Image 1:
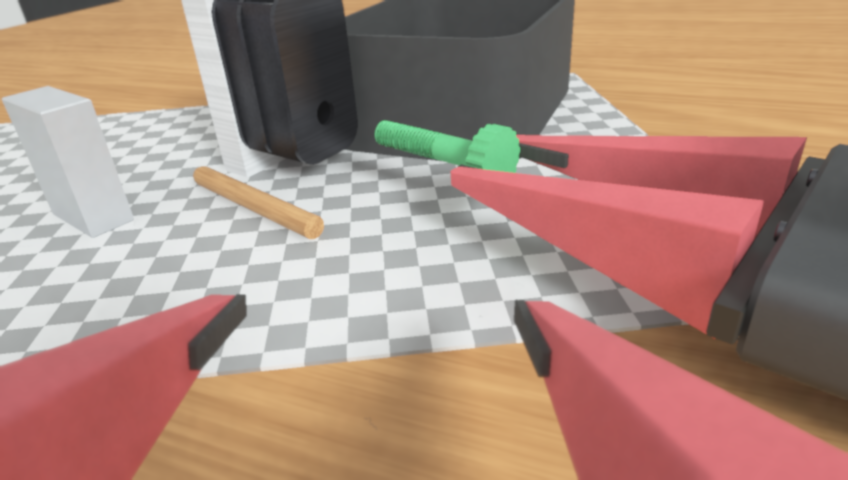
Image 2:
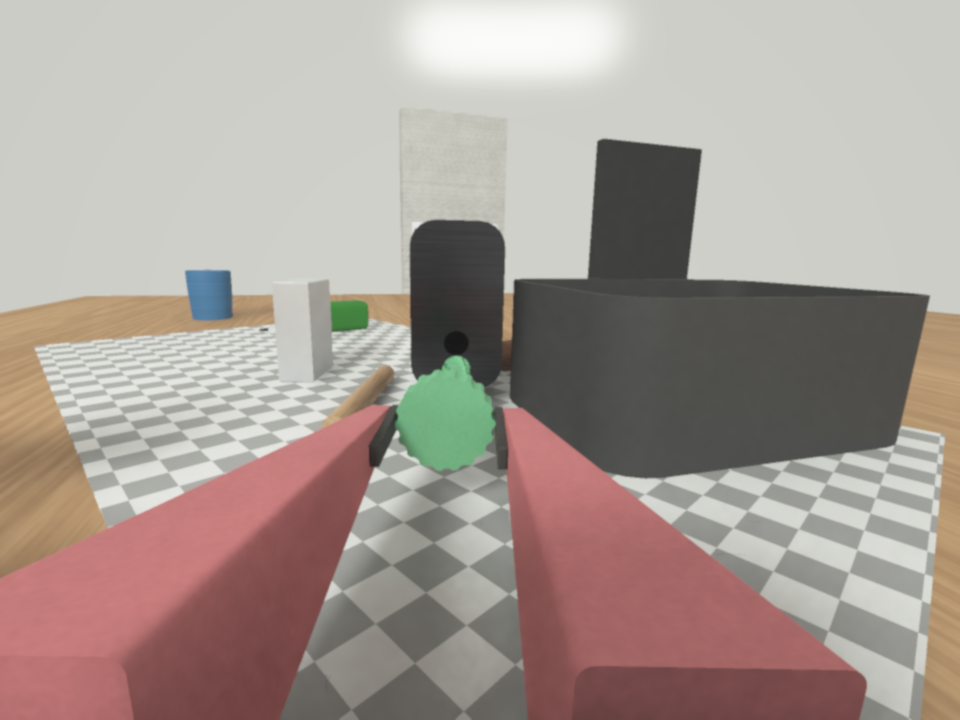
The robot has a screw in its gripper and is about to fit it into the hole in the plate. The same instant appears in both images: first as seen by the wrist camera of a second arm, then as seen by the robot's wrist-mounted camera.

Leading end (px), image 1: (383, 132)
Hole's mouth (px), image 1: (325, 112)
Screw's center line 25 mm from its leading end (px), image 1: (431, 144)
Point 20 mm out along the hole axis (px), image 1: (361, 119)
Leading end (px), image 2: (456, 369)
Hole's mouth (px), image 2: (456, 343)
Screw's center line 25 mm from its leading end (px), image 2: (452, 388)
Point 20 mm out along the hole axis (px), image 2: (458, 353)
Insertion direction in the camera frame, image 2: [-0.08, -0.22, 0.97]
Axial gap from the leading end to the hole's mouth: 32 mm
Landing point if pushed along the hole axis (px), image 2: (453, 350)
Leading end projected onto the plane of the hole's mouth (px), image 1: (325, 120)

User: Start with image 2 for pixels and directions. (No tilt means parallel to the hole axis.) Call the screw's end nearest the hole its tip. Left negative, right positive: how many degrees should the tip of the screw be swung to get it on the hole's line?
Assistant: -5°

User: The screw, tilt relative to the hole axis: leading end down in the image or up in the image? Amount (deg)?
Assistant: 0°

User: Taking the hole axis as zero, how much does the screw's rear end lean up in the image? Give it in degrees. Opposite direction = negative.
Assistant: 0

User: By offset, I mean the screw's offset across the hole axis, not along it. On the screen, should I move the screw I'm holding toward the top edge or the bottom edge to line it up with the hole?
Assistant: top

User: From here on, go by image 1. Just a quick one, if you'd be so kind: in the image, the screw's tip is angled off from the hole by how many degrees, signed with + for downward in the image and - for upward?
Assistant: -2°

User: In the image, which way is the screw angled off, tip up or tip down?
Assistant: Tip up
